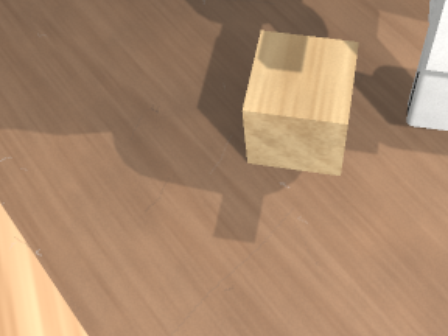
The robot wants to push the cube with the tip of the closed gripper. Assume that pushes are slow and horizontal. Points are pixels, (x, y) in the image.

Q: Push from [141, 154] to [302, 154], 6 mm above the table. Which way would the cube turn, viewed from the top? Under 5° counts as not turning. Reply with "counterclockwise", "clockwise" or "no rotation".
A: counterclockwise
